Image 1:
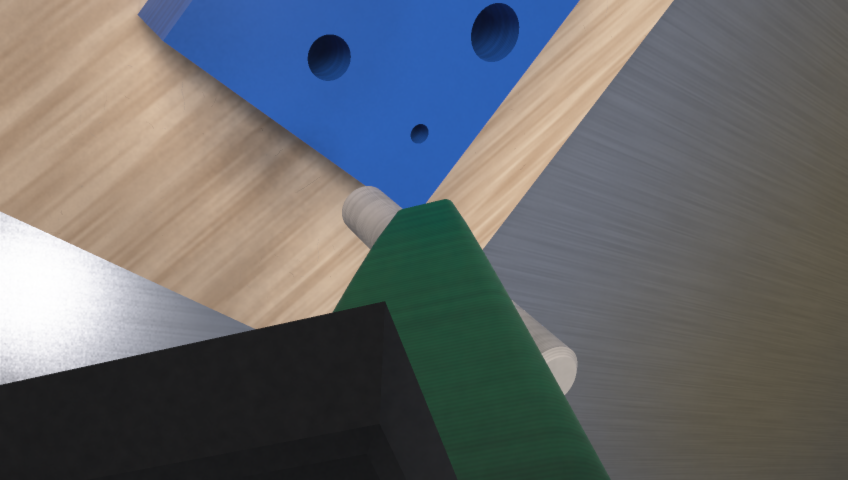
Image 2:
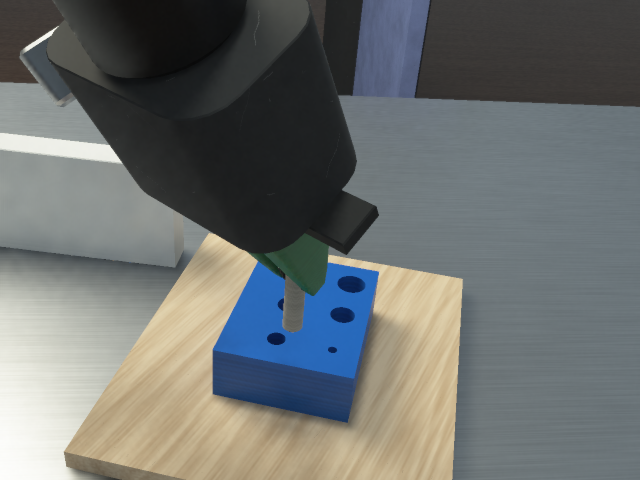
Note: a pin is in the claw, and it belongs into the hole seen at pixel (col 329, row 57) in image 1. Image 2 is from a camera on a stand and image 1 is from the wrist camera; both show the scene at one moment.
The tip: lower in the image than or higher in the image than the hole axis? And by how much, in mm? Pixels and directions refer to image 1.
22.1 mm lower
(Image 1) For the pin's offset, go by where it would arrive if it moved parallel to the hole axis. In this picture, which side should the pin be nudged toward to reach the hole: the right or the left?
It should be nudged toward the right.
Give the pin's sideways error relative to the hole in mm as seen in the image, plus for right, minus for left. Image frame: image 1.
-5.1 mm
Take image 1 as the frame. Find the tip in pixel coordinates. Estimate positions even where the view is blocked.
x=362, y=207
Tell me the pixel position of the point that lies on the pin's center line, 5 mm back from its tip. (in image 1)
x=373, y=217
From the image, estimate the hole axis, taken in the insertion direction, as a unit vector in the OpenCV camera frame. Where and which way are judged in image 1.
[-0.48, -0.41, 0.78]
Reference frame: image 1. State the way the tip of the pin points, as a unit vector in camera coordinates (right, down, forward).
[-0.48, -0.41, 0.78]
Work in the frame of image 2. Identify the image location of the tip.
x=292, y=327
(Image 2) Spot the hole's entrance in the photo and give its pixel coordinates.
x=276, y=338
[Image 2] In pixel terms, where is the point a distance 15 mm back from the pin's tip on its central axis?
x=294, y=301
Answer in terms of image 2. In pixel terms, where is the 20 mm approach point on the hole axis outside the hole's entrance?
x=278, y=307
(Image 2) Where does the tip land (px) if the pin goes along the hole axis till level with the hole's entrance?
x=289, y=369
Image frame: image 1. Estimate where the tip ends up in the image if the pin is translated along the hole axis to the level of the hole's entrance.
x=314, y=162
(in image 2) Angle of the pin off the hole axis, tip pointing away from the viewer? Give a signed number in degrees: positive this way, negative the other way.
0
